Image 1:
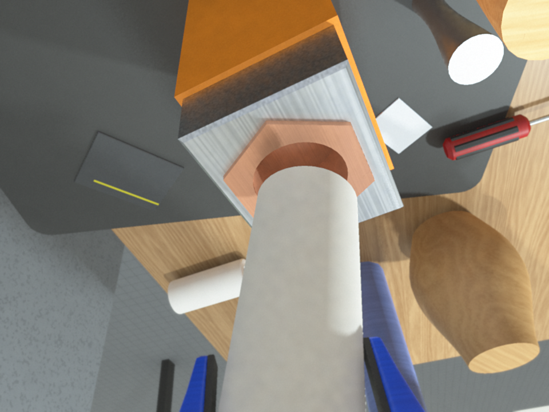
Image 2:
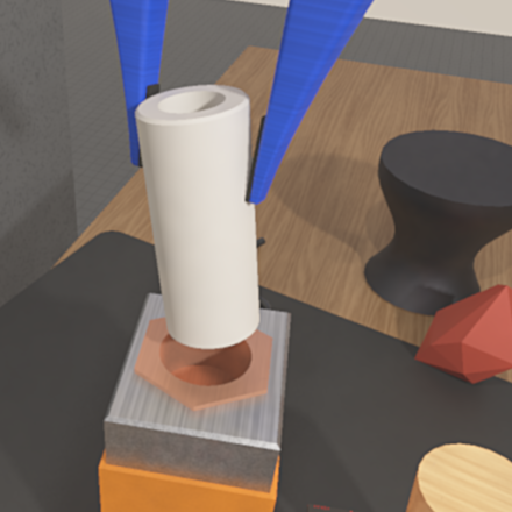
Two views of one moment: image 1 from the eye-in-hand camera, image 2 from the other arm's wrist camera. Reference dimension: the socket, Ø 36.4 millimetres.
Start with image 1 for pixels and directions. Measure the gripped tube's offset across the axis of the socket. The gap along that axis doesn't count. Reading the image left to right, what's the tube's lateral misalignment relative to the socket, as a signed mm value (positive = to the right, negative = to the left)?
+1 mm

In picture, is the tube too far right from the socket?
Yes

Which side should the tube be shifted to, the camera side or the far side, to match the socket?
The far side, 3 mm.

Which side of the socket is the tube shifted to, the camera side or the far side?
The camera side, 3 mm.

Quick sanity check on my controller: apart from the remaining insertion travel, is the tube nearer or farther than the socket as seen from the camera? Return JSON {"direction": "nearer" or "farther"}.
{"direction": "nearer"}

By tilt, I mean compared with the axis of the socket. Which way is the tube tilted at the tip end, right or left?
Right

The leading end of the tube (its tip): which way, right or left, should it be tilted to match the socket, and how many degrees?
Left, 10°

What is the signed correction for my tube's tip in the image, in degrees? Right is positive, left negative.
-10°
